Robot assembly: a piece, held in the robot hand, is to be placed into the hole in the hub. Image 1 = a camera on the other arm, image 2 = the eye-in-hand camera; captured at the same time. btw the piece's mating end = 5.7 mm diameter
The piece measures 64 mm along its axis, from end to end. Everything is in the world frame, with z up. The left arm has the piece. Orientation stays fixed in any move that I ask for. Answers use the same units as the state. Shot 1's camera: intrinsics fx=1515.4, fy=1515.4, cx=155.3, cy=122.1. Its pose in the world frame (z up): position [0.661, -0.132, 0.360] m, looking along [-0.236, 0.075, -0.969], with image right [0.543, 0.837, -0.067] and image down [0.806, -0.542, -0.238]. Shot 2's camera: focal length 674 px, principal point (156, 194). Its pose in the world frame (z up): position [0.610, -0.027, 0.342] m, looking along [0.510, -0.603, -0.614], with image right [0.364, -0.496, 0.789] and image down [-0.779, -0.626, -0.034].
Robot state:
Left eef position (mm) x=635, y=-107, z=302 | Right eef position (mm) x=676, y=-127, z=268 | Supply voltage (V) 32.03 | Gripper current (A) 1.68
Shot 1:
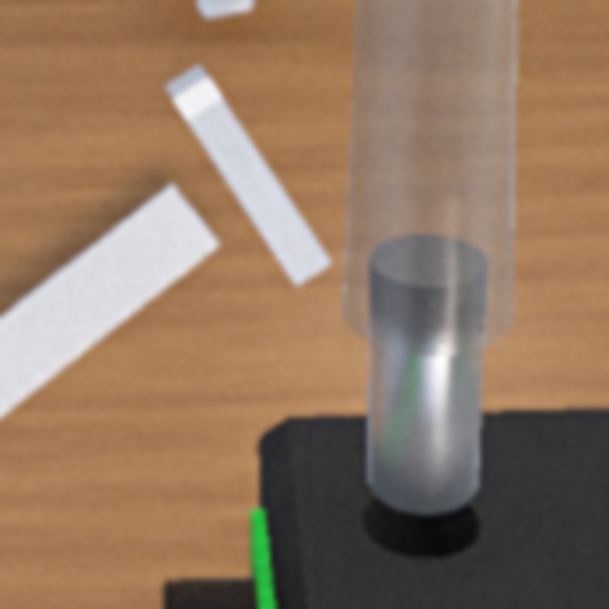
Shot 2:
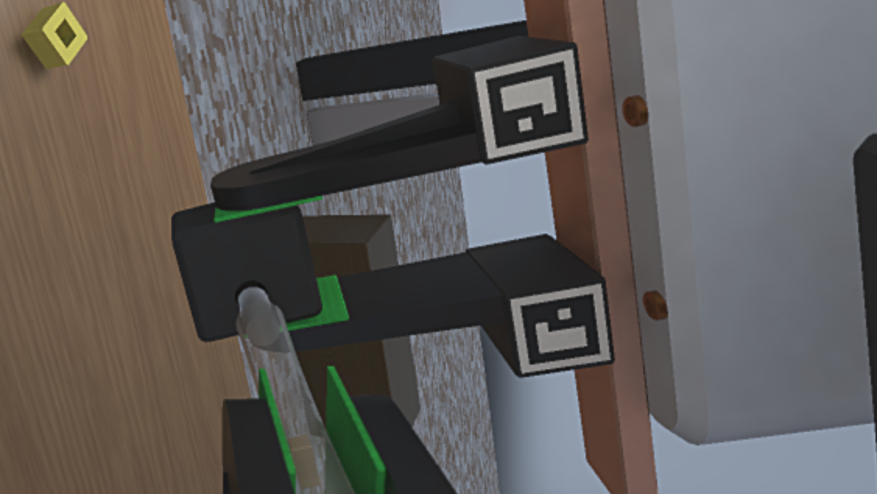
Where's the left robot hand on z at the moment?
302
